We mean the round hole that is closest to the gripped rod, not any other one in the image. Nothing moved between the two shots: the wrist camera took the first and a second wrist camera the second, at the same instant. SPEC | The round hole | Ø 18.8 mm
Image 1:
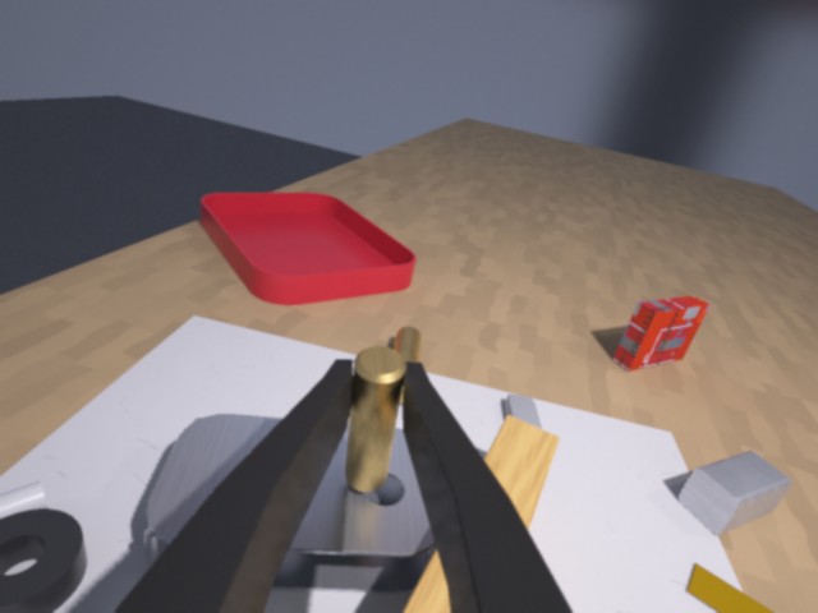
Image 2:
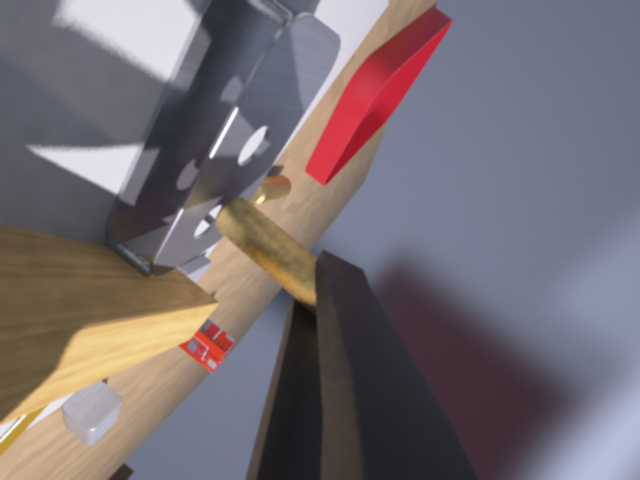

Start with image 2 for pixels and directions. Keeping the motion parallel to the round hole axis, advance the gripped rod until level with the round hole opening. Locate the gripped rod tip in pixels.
(221, 206)
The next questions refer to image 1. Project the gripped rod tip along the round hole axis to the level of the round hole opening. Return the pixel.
(364, 481)
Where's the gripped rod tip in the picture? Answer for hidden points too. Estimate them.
(365, 475)
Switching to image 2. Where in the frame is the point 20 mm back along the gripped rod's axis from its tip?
(261, 239)
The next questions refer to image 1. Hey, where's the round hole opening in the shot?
(383, 488)
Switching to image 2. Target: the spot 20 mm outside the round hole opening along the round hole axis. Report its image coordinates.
(245, 250)
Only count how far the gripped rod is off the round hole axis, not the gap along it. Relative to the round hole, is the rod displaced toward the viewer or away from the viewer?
Toward the viewer
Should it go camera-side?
No.
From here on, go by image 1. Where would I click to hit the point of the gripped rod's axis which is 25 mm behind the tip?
(370, 439)
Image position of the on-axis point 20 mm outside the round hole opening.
(390, 454)
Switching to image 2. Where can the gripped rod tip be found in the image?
(227, 211)
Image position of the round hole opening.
(209, 222)
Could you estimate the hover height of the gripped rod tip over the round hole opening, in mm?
4
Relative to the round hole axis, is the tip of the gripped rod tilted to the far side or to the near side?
Far side
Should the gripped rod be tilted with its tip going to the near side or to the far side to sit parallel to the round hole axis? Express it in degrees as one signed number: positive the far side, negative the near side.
-10
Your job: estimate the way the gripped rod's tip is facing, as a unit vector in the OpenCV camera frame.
[-0.76, -0.61, 0.22]
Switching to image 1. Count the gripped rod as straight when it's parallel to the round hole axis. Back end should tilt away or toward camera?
away
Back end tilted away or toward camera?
toward
